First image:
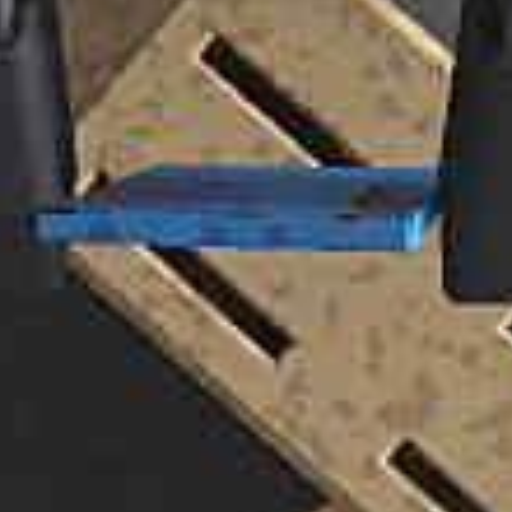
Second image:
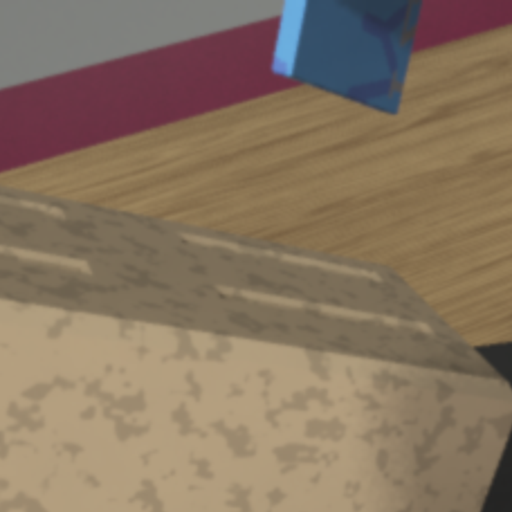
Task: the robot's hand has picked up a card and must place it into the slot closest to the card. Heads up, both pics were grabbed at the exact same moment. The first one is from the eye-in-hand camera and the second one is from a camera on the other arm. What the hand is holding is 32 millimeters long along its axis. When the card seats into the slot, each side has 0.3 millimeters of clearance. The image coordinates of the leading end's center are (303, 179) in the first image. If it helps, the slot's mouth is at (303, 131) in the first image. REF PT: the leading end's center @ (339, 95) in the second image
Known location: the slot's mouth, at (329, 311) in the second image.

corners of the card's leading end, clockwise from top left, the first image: (160, 163), (453, 168), (452, 195), (160, 188)
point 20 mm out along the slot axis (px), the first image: (295, 115)
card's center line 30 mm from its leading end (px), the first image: (225, 226)
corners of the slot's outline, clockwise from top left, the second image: (218, 287), (422, 324), (431, 333), (224, 296)
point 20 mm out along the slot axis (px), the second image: (382, 130)
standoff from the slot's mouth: 21.7 mm
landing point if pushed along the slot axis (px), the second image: (285, 293)
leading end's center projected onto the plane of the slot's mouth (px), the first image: (312, 187)
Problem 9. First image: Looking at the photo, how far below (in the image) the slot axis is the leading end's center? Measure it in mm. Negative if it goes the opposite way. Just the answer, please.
5.2
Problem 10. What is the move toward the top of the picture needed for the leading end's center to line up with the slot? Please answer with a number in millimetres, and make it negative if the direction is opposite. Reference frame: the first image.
5.2
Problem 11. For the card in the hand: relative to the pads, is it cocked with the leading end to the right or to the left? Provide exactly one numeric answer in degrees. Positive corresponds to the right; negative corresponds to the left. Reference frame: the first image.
10
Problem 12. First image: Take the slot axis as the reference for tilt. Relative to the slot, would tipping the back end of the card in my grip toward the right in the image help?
Yes
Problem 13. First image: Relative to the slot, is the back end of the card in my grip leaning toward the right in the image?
No
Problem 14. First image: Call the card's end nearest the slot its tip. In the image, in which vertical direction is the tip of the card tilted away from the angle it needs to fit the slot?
Up
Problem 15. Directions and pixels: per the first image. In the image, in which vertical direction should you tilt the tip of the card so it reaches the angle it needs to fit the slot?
Down
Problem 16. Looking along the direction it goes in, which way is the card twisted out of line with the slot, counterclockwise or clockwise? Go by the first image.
It's twisted 40° counterclockwise out of line.
